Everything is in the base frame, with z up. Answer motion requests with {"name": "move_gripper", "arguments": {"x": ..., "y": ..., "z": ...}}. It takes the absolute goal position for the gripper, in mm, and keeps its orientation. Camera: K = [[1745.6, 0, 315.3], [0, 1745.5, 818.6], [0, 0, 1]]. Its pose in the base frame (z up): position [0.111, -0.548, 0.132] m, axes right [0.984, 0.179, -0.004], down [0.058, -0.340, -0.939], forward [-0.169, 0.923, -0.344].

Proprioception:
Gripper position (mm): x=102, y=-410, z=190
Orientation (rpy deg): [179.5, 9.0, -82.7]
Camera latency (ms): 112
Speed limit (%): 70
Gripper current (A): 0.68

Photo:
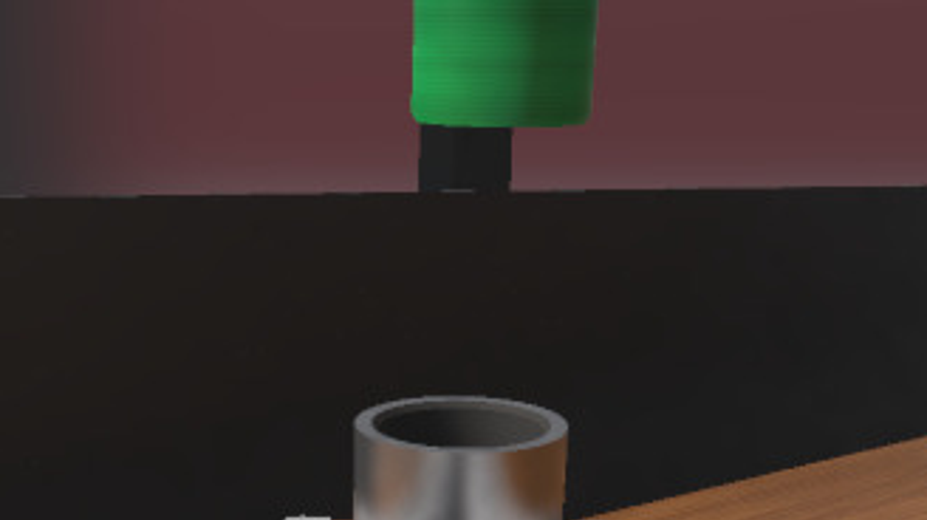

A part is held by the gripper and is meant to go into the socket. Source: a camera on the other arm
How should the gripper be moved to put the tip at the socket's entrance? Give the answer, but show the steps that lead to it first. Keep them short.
Now at x=102, y=-410, z=190
Move by x=-3, y=7, z=-23
x: 102 - 3 = 99
y: -410 + 7 = -403
z: 190 - 23 = 167
Final answer: {"name": "move_gripper", "arguments": {"x": 99, "y": -403, "z": 167}}

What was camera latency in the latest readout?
112 ms
